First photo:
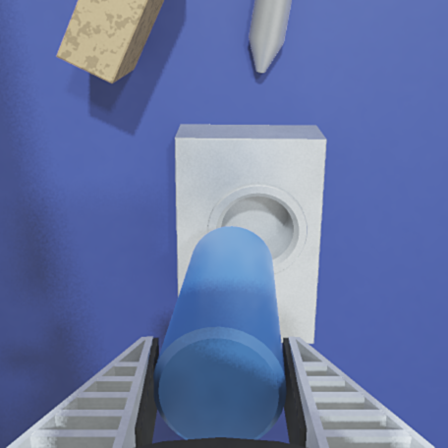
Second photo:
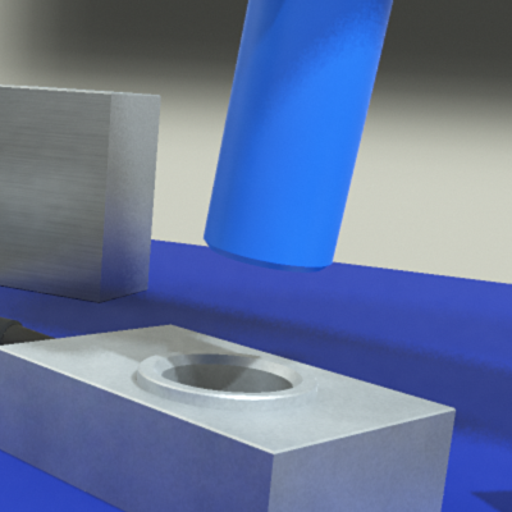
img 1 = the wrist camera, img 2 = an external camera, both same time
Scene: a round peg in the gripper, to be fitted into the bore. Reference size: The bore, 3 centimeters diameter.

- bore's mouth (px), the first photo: (257, 232)
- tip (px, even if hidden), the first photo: (231, 264)
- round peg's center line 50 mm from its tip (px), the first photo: (224, 332)
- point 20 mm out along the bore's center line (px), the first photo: (260, 254)
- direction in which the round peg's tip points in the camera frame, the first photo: [0.06, -0.17, 0.98]
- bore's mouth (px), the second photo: (227, 372)
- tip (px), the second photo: (265, 256)
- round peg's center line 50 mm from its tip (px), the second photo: (314, 29)
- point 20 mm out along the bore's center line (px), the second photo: (235, 285)
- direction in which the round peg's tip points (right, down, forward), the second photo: [-0.16, 0.94, 0.31]
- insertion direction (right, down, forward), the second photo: [-0.06, 0.96, 0.26]
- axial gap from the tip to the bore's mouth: 26 mm
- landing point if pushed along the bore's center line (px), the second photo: (255, 365)
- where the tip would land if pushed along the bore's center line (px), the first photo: (231, 234)
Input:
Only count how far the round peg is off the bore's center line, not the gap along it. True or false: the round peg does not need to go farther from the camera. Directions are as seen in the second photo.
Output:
True
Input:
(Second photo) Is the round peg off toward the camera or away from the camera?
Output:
away from the camera
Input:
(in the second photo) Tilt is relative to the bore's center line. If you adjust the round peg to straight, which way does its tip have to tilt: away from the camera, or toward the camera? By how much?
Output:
Toward the camera, 2 degrees
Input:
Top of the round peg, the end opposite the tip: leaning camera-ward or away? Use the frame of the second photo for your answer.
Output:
Camera-ward
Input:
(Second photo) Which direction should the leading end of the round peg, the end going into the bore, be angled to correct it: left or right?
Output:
right
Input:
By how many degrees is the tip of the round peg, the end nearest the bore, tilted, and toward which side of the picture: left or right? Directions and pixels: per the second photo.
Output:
6° to the left
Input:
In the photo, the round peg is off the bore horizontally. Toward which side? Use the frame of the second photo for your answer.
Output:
The right side
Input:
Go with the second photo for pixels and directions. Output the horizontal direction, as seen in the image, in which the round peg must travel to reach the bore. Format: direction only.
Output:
left
